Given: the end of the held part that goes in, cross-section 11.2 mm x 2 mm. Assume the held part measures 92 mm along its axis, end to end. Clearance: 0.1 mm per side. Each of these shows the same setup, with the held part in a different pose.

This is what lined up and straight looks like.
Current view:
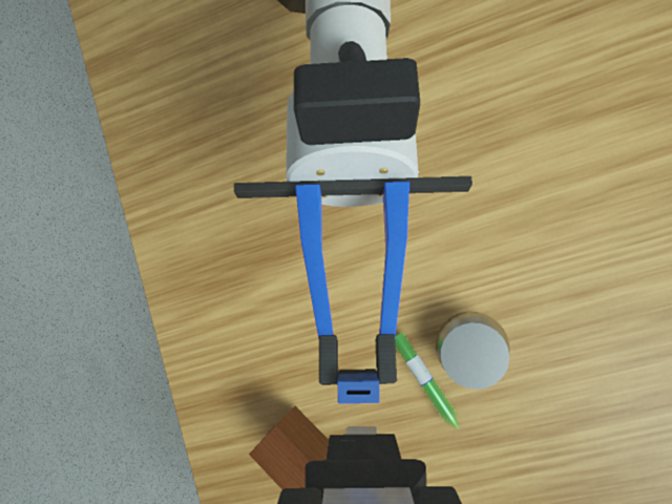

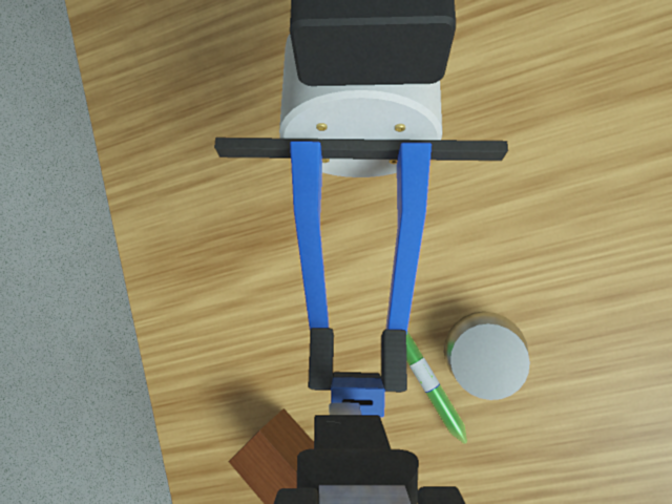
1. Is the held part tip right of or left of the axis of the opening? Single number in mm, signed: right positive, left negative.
-4.9
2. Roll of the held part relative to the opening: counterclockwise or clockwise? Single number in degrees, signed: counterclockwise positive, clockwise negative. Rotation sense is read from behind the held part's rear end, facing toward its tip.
-0.4

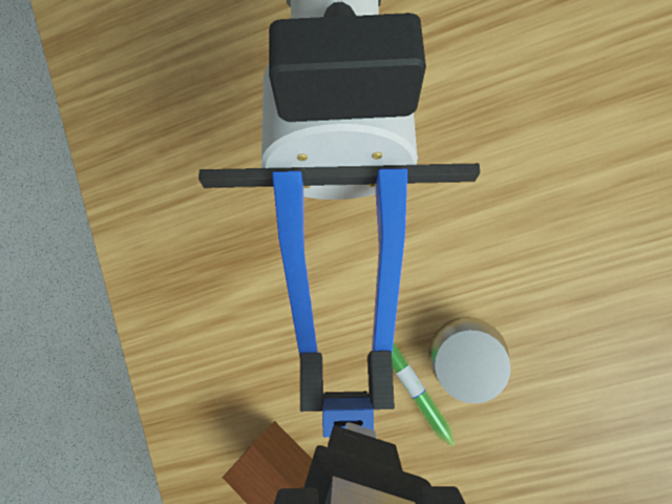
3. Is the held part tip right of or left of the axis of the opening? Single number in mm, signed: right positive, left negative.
4.3
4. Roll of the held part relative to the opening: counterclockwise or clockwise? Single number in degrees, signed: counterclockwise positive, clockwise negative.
-18.3

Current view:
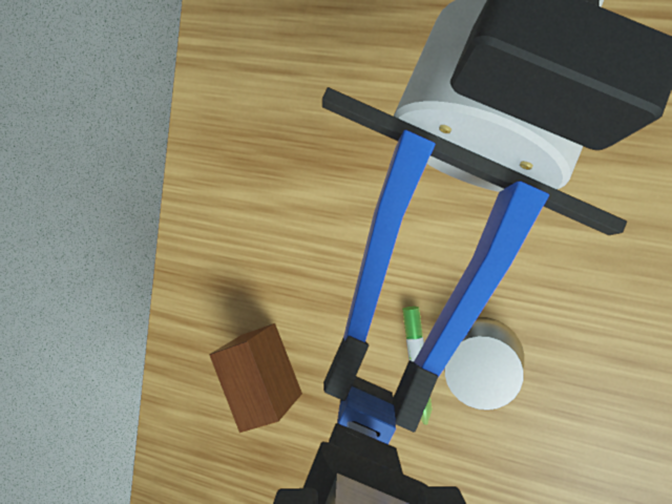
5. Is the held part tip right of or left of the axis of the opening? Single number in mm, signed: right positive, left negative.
-1.6
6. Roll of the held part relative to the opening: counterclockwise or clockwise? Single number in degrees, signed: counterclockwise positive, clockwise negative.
2.3

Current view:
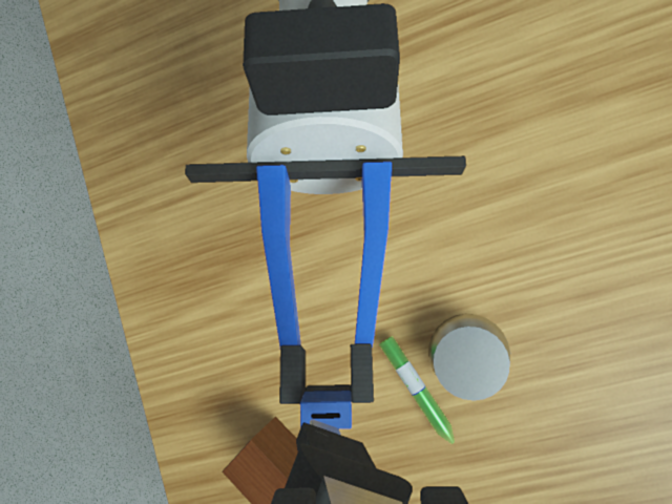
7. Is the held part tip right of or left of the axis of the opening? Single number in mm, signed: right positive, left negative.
0.0
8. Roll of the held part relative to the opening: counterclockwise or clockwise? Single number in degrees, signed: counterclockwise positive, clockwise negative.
-22.7

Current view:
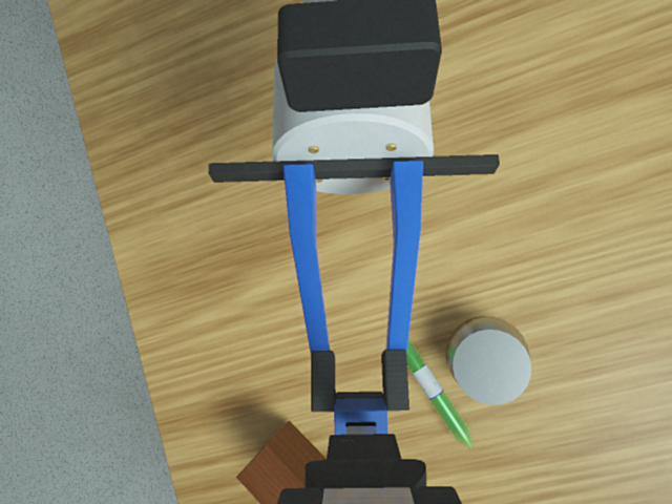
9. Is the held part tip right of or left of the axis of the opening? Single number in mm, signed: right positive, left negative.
0.0
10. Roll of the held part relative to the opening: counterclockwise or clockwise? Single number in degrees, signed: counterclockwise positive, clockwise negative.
0.0

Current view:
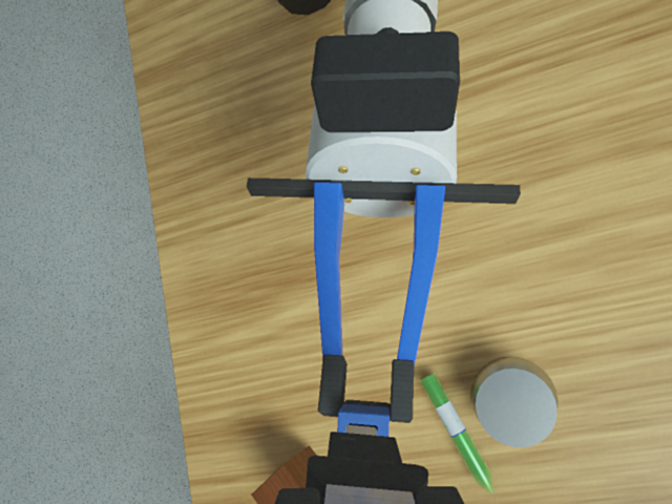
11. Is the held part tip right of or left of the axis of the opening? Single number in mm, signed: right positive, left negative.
0.0
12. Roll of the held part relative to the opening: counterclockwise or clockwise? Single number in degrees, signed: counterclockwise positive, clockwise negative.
-1.5
